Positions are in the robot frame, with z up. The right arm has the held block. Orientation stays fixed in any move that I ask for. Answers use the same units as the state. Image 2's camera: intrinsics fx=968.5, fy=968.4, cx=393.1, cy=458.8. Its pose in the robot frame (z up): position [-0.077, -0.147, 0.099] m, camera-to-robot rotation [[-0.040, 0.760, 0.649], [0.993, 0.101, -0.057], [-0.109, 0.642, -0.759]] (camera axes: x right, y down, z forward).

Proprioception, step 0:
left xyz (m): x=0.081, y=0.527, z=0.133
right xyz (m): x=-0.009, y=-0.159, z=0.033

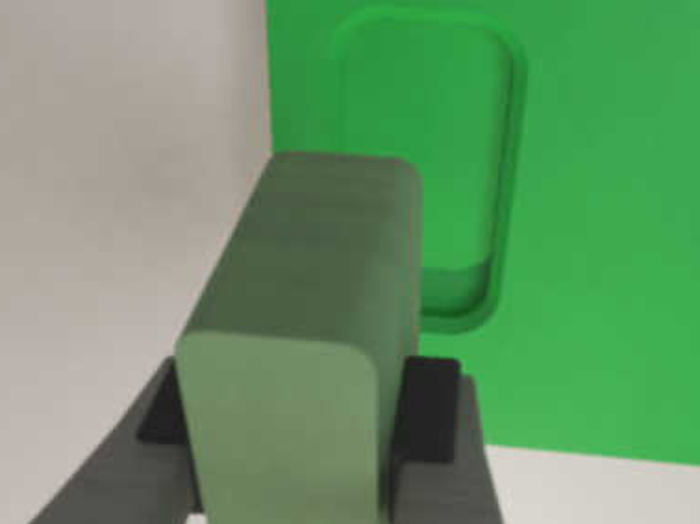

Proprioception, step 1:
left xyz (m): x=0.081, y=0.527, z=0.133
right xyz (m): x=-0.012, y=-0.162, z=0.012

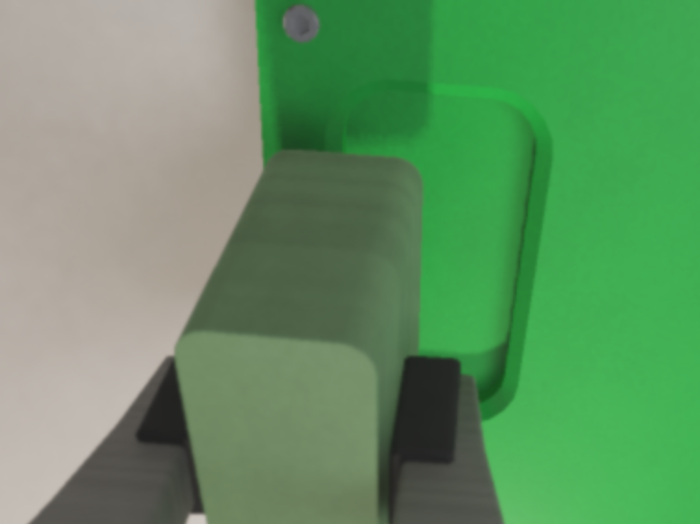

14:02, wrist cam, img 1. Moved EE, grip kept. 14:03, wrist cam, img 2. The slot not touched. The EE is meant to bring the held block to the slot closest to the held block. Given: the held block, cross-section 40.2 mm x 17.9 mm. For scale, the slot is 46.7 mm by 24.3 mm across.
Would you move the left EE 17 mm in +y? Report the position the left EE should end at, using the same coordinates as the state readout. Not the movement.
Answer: x=0.081, y=0.544, z=0.133

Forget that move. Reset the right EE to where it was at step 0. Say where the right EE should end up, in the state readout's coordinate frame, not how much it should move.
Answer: x=-0.009, y=-0.159, z=0.033
